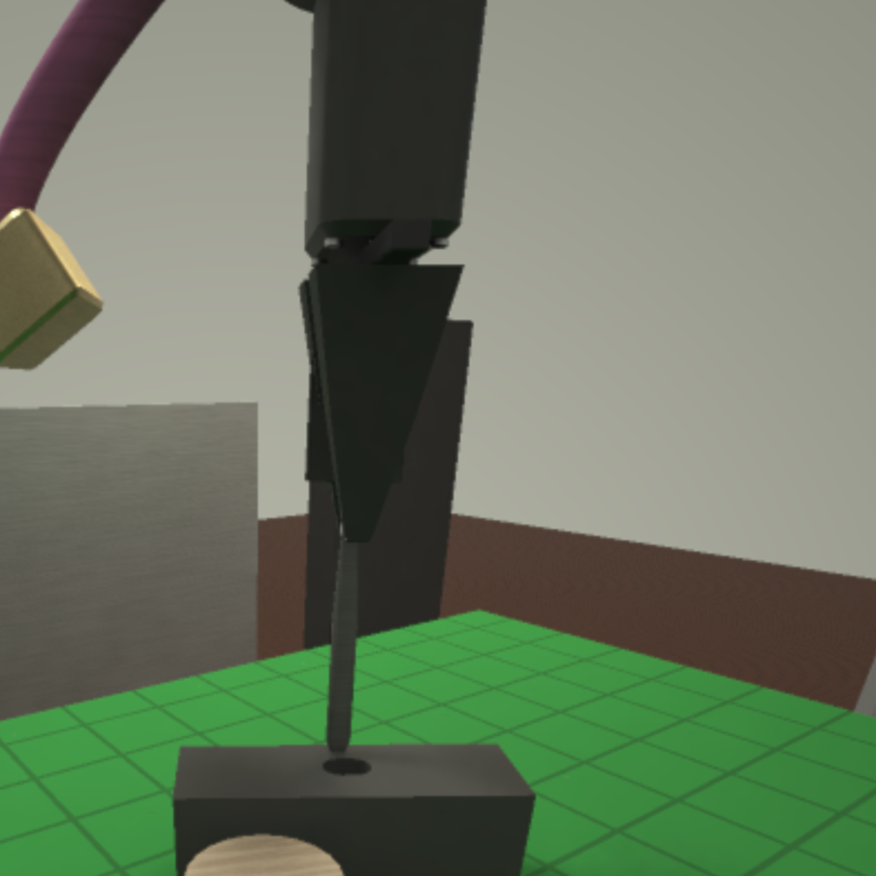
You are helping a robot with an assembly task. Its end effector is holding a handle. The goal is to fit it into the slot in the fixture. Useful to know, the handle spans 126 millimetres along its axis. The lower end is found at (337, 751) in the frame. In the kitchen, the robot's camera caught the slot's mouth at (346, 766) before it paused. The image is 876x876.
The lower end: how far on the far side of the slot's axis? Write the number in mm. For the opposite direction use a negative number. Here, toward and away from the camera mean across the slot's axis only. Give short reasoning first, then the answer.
Lower end at (337, 751), slot at (346, 766)
Gap along the axis ≈ 0.5 mm
Pushed straight in, it lands at (337, 753)
Its miss has a component of 13.1 px to the far side
Scale that way ≈ 1.33 px/mm
Offset = 13.1 / 1.33 = 9.8 mm
Final answer: 9.8
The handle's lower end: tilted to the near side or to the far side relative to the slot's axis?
Near side
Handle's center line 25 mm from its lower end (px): (341, 677)
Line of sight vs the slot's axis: 63°
